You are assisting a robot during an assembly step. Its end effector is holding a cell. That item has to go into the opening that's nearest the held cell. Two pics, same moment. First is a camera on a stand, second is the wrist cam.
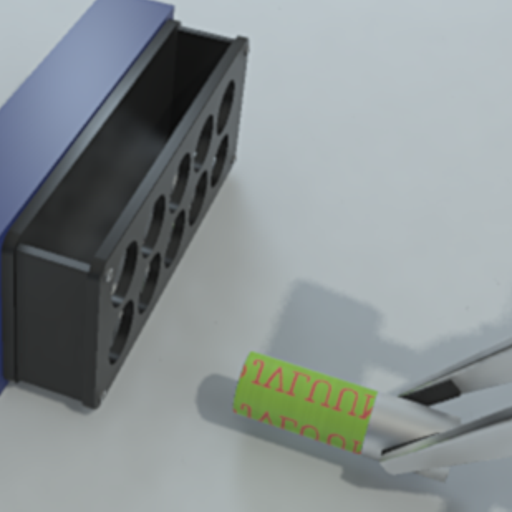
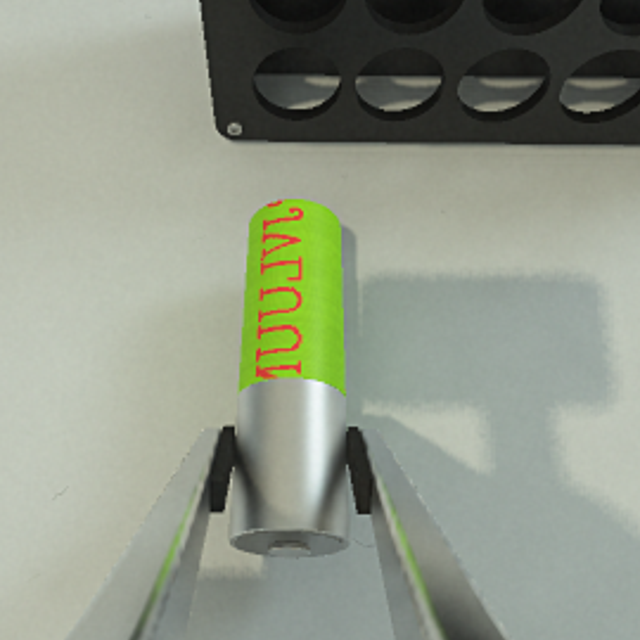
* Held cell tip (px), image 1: [242, 381]
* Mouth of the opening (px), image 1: [121, 332]
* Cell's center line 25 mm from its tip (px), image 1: [315, 405]
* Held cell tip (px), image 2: [294, 228]
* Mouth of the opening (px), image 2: [296, 85]
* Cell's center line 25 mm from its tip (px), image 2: [293, 322]
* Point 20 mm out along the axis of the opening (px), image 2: [295, 140]
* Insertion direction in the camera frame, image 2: [0.02, -0.85, 0.53]
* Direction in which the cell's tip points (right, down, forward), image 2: [0.02, -0.85, 0.53]
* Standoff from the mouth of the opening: 43 mm
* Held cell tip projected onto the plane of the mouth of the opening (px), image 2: [297, 101]
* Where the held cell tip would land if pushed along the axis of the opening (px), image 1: [121, 342]
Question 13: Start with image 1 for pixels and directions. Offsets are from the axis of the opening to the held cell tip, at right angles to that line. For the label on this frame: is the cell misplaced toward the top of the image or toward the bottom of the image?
Bottom
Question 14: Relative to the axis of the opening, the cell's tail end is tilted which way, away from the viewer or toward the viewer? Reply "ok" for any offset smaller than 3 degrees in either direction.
ok
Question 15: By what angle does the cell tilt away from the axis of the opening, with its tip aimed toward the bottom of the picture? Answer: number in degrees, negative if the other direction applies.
0
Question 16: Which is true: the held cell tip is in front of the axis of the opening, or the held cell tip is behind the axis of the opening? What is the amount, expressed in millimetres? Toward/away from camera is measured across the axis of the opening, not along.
4 mm behind
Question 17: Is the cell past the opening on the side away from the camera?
Yes
